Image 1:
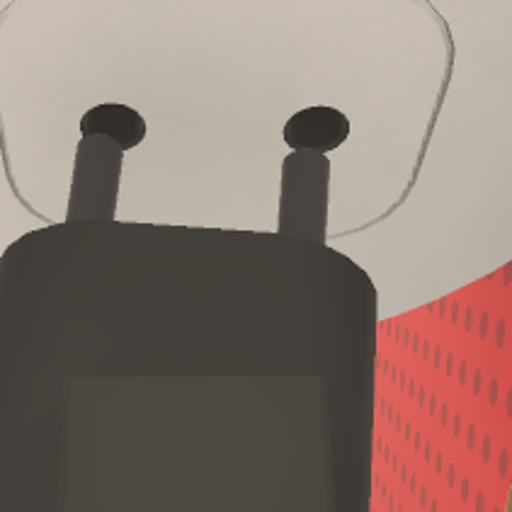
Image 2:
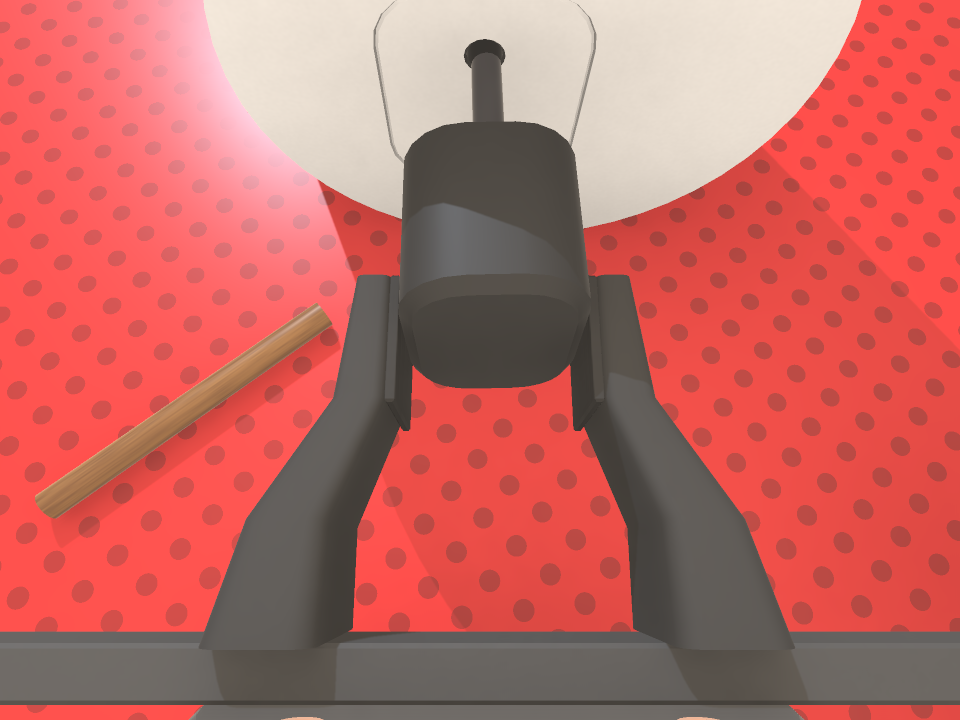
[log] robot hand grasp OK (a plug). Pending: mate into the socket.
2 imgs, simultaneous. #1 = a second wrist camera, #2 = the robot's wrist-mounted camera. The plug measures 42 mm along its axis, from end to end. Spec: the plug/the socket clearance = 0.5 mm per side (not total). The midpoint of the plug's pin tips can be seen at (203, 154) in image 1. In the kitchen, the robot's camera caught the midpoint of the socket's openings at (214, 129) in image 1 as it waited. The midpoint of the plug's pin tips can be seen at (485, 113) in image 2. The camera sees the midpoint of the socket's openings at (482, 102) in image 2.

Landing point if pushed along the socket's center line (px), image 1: (202, 126)
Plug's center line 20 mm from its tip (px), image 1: (183, 340)
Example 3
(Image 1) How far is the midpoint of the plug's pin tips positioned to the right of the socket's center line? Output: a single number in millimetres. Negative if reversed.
-1.1
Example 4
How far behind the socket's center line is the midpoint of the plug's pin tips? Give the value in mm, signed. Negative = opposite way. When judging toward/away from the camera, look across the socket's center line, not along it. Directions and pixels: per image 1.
-0.5
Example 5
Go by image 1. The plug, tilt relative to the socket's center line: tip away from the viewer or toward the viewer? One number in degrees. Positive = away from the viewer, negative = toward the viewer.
1.4
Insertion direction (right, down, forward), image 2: [0.00, -0.95, 0.32]
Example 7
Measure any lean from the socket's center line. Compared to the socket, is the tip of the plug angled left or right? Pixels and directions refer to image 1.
Right.
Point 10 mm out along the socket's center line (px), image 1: (215, 219)
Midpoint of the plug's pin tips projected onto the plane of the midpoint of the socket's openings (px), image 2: (485, 97)
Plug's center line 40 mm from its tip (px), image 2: (493, 337)
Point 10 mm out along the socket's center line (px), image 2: (483, 153)
